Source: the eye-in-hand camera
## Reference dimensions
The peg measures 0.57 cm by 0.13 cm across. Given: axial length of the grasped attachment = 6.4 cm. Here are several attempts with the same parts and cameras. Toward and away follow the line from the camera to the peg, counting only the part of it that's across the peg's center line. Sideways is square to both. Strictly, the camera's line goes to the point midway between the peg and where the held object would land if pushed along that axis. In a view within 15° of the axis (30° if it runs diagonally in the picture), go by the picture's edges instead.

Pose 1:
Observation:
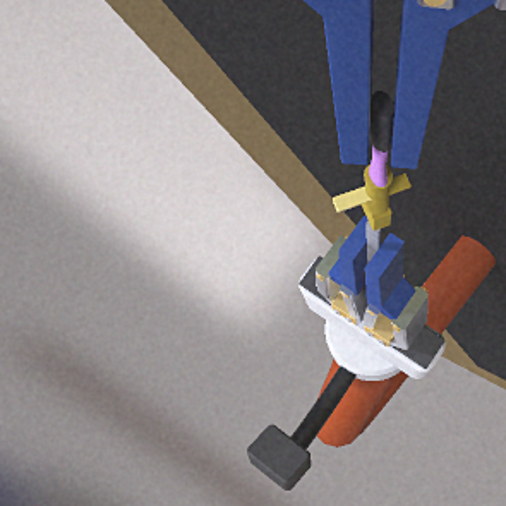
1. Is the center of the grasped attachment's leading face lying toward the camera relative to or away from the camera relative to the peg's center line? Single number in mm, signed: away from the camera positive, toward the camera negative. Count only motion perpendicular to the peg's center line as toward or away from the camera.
-0.7

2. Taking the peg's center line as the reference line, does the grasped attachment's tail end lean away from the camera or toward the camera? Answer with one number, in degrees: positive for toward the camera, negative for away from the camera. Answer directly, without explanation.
-4

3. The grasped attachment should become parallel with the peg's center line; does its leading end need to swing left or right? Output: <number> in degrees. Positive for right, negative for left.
1

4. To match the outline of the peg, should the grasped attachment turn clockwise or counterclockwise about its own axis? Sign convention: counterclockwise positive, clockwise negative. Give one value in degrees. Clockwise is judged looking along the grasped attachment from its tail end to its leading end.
33

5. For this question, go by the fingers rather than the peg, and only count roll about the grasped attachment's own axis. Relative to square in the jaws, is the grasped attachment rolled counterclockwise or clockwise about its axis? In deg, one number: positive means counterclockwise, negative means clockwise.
26
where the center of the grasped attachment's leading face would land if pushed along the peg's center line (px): (375, 228)

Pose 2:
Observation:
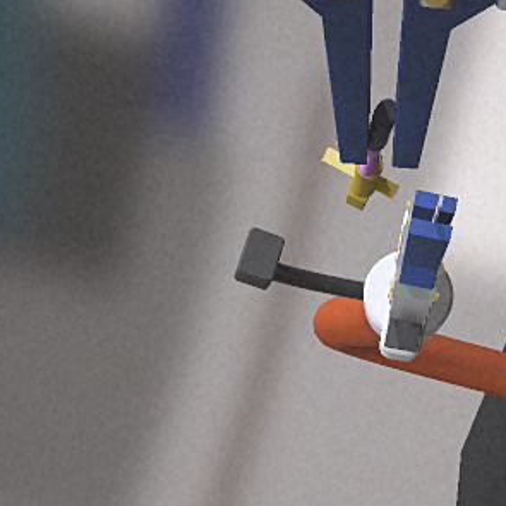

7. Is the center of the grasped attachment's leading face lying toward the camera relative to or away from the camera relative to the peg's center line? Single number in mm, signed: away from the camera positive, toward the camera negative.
-12.9

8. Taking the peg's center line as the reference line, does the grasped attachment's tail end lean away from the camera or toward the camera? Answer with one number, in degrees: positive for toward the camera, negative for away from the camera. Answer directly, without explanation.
1

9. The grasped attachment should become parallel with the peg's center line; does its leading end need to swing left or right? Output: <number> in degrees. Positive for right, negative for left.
7

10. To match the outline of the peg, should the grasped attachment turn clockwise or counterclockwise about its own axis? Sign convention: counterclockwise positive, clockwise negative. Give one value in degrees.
15

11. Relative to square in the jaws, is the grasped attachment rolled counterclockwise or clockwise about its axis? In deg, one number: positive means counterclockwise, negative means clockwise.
-23
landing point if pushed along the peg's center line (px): (361, 218)

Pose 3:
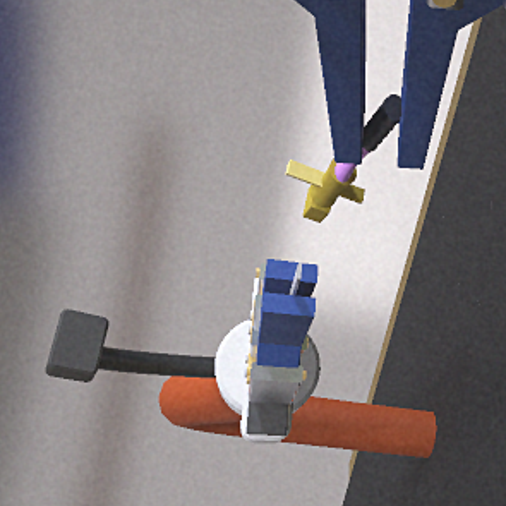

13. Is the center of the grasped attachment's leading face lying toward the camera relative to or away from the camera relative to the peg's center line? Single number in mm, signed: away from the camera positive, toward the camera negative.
23.4

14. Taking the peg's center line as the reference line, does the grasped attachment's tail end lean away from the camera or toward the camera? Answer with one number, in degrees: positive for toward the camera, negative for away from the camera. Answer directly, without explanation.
-4

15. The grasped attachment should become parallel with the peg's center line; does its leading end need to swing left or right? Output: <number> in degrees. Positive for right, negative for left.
11

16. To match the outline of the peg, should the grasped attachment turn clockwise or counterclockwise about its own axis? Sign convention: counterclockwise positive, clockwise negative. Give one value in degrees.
7

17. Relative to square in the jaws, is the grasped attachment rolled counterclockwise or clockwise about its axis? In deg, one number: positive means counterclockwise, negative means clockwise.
-7
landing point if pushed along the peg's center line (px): (314, 207)

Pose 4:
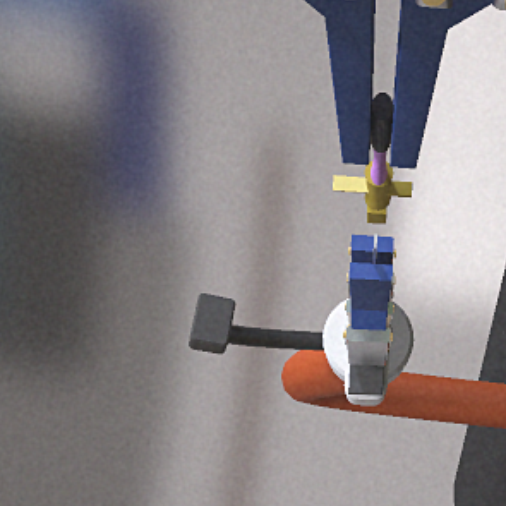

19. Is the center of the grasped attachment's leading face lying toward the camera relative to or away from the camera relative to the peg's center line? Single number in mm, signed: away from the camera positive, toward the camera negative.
0.0

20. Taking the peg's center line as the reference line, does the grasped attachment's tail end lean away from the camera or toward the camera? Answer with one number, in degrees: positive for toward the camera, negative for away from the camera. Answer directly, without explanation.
0

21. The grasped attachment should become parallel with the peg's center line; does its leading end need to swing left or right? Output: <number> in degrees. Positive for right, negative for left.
0

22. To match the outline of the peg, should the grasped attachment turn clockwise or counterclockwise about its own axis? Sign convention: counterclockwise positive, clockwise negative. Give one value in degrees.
0

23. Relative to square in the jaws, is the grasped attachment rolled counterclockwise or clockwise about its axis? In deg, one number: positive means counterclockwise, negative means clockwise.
0
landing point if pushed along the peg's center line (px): (375, 240)

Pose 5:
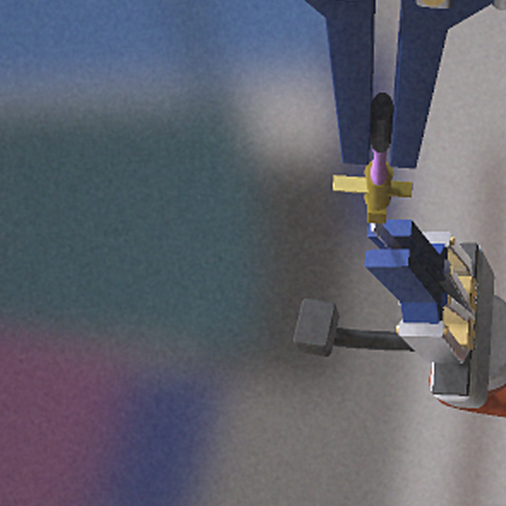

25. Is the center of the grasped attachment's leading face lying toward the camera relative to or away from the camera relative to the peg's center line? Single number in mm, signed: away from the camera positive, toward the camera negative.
-4.3

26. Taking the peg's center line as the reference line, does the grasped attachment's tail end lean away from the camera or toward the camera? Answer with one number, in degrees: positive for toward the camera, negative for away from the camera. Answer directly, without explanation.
14

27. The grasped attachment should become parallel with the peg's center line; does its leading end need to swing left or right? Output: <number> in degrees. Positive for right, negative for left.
15

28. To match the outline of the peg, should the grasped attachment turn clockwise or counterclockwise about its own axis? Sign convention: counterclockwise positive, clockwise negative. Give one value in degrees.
-2

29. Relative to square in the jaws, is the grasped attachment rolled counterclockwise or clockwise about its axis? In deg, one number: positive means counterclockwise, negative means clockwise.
0
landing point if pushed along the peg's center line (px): (388, 223)

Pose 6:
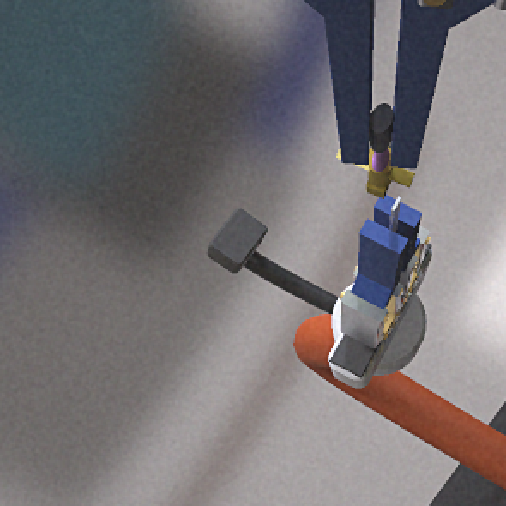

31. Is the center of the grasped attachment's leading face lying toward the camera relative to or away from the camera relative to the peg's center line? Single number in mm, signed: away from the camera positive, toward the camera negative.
2.6

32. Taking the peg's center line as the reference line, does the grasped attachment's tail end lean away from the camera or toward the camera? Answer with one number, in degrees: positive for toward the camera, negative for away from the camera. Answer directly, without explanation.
12

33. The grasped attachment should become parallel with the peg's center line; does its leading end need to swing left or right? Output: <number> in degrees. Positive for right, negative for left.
0

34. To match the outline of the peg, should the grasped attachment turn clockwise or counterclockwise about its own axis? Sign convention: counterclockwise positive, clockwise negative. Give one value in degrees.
-7

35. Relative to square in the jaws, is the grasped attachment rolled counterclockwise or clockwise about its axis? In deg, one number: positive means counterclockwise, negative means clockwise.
-18
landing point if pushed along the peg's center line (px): (379, 194)
